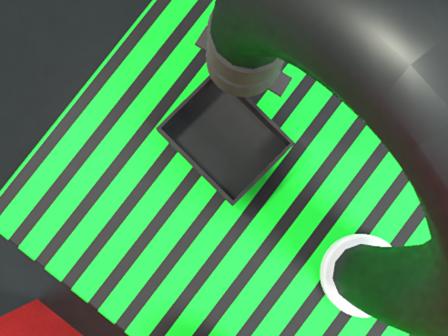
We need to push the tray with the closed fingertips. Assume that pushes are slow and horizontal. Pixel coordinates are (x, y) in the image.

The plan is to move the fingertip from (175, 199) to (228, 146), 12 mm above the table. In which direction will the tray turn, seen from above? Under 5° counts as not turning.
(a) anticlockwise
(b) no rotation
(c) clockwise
a
